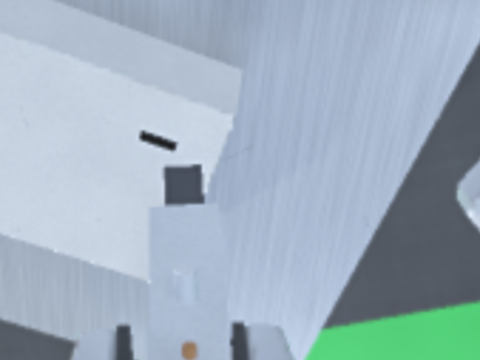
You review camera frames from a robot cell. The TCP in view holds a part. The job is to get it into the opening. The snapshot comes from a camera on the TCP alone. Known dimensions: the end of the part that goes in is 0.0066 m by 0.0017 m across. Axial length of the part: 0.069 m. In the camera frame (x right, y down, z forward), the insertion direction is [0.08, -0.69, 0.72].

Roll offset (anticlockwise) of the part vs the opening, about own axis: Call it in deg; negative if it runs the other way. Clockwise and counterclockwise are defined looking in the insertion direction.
21
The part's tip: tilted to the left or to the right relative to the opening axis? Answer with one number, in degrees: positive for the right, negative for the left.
-8
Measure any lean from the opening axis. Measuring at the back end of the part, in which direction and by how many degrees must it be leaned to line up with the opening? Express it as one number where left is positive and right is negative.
+8°
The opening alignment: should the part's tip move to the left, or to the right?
left
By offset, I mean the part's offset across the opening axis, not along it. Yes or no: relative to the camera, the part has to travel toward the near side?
No
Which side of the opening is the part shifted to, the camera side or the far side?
The camera side, 3.8 mm.
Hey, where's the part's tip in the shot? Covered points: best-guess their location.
(183, 169)
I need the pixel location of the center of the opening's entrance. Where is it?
(158, 141)
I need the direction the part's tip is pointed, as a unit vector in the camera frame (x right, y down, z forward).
[-0.05, -0.73, 0.68]
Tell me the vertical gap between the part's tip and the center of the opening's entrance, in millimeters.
14.0 mm
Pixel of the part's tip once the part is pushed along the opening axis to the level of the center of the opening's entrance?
(191, 131)
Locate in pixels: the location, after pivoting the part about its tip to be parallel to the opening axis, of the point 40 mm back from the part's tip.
(152, 310)
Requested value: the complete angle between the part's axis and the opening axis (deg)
8°
